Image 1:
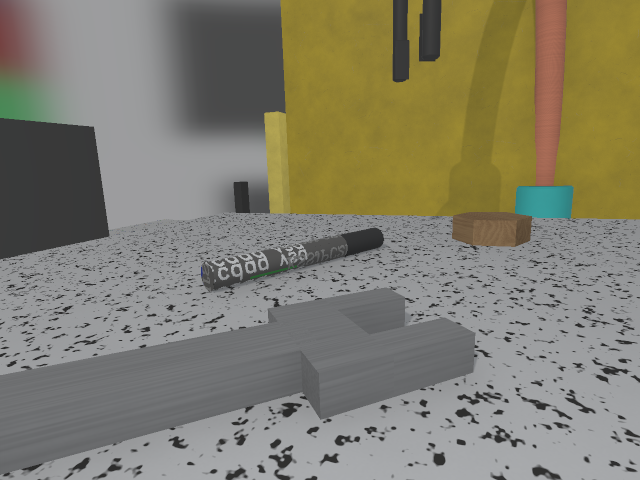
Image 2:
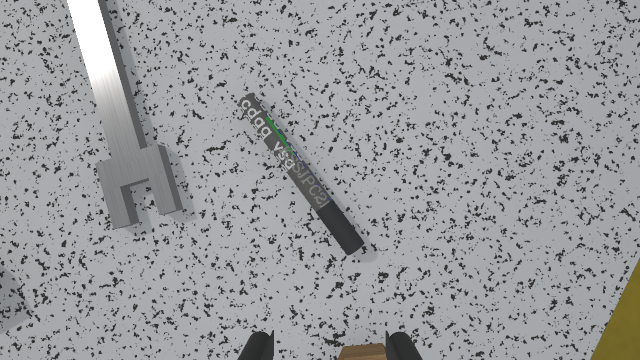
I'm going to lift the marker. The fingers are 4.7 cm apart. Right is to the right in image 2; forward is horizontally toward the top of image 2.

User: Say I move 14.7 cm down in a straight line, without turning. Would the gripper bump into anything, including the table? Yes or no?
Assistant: Yes
